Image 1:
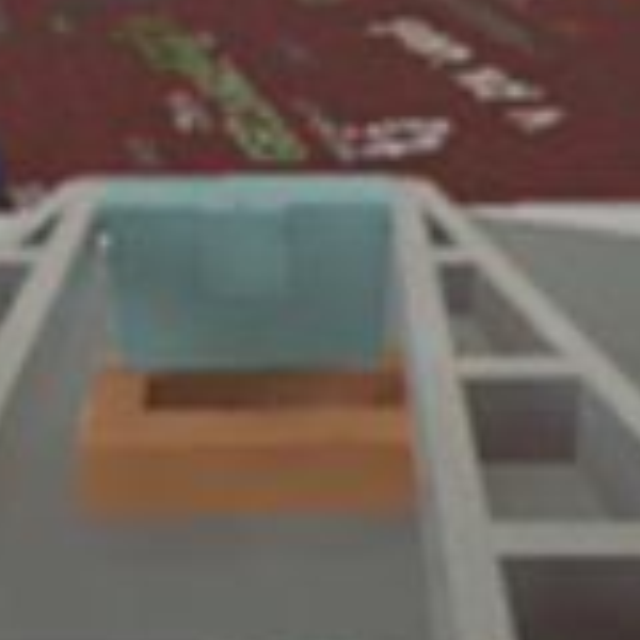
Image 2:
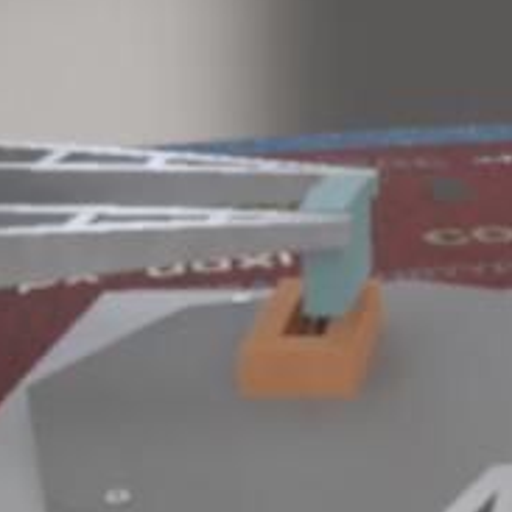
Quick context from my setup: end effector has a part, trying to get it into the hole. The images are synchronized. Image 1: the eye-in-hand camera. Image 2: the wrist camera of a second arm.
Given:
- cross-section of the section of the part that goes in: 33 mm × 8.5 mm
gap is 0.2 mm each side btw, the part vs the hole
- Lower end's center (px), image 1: (252, 352)
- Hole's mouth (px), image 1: (280, 390)
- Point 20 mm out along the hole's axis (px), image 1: (278, 239)
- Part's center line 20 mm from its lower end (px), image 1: (246, 202)
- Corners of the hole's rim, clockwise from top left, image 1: (147, 375), (414, 370), (421, 406), (139, 411)
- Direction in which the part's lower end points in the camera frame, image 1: [0.02, 0.94, 0.33]
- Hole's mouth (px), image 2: (313, 310)
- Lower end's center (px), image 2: (338, 292)
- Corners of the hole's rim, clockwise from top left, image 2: (304, 286), (345, 286), (323, 337), (278, 337)
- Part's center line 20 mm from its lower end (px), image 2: (336, 197)
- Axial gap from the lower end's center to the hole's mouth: 0.0027 m
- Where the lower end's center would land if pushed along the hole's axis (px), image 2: (339, 305)
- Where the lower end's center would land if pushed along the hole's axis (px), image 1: (253, 371)
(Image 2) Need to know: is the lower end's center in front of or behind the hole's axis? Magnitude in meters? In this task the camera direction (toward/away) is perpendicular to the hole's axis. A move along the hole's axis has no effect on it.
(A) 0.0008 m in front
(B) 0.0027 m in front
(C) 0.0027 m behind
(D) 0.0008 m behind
C
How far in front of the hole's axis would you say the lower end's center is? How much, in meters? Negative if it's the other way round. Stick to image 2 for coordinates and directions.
-0.0027
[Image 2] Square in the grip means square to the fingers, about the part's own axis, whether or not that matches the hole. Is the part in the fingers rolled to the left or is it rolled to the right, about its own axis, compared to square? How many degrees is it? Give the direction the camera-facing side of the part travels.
Left, 1 degree
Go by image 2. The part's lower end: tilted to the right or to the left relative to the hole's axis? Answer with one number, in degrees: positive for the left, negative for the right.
1
